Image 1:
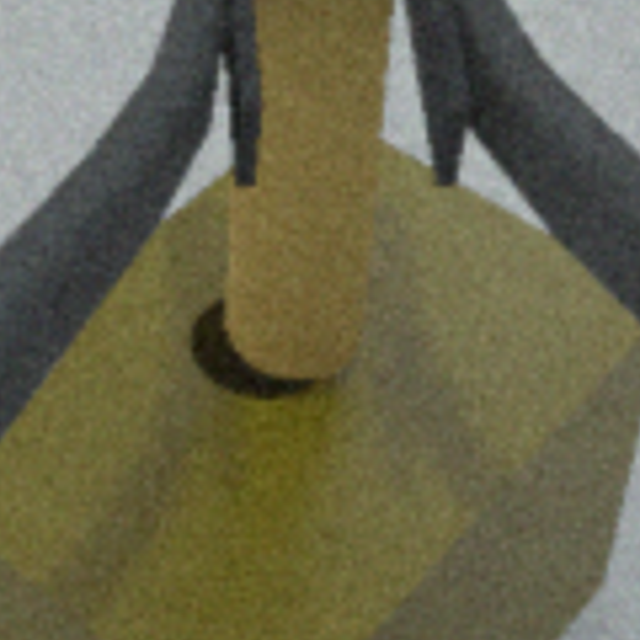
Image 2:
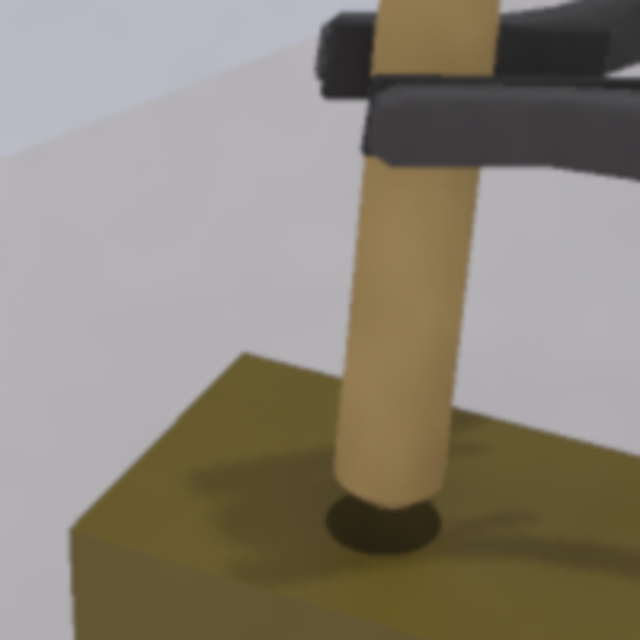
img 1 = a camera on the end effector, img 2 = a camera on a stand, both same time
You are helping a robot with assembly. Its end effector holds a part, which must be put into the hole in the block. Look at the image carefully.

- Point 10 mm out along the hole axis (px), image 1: (266, 260)
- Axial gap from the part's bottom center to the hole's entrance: 2 mm
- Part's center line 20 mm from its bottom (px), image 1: (304, 171)

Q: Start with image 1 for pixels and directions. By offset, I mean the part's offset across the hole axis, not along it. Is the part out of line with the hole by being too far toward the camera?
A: Yes

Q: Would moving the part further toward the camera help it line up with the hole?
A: No
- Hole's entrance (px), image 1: (259, 344)
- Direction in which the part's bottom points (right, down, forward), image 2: [-0.06, 0.89, 0.45]
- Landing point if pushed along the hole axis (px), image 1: (292, 356)
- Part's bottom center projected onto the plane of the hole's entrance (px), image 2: (387, 504)
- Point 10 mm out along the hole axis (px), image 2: (384, 439)
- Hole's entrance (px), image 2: (383, 521)
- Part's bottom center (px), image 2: (387, 485)

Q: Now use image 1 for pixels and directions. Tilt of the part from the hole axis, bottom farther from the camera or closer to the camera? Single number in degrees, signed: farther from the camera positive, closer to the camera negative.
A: +4
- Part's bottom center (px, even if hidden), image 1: (294, 336)
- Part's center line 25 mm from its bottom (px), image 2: (410, 276)

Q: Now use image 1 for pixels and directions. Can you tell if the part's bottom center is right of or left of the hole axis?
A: Right

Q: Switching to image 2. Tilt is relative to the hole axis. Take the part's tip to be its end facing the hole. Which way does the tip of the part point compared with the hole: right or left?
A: Left
